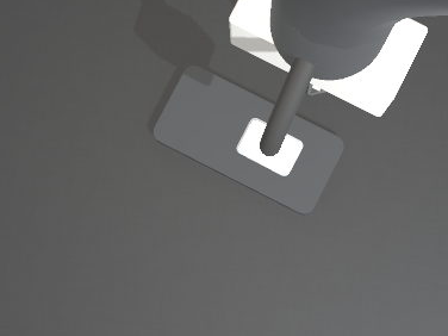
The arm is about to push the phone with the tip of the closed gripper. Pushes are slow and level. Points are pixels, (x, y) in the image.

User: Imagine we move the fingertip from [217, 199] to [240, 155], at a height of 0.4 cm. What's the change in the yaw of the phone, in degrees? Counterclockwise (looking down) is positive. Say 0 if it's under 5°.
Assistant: 0
